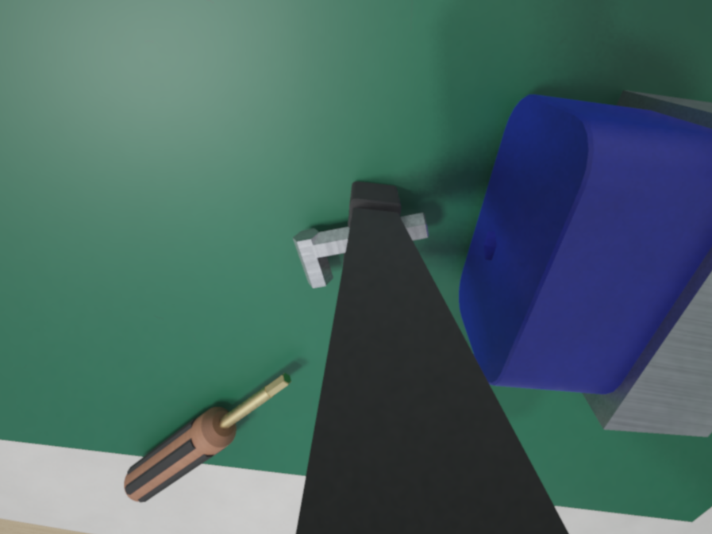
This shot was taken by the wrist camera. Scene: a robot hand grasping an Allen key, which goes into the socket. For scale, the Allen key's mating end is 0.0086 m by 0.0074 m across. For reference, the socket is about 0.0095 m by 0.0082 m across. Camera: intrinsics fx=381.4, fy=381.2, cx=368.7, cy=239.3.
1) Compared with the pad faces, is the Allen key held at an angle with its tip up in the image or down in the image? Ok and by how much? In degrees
19 deg up
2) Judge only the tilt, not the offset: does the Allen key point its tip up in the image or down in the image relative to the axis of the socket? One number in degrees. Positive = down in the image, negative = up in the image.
-17
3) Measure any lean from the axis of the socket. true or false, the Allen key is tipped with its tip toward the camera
true
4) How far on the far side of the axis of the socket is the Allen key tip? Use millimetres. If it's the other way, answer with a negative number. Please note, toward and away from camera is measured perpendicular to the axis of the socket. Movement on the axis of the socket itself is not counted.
8.4
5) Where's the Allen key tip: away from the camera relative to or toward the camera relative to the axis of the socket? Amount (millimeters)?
8.4 mm away
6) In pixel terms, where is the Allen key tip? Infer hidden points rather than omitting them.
[426, 225]
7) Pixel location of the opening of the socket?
[489, 245]
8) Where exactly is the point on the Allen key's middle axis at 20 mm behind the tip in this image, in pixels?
[361, 237]
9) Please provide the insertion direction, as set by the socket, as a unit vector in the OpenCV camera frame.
[0.99, 0.10, 0.07]
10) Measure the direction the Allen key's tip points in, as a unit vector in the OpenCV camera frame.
[0.98, -0.18, -0.11]
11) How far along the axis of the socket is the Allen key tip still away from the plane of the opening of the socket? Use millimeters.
16.8 mm
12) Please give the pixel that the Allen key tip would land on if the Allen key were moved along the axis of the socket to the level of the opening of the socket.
[480, 231]
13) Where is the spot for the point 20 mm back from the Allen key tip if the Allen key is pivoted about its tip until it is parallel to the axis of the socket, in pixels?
[360, 217]
